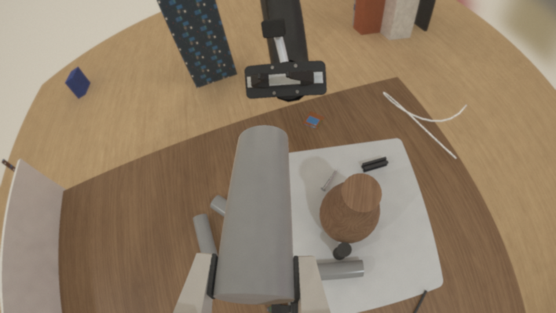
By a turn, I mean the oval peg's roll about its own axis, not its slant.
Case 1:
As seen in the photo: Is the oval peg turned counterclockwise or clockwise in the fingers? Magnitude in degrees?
6° counterclockwise
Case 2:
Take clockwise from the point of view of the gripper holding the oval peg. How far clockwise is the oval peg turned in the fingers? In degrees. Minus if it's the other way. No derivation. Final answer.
-6
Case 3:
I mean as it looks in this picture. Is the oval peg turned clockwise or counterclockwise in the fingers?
Counterclockwise
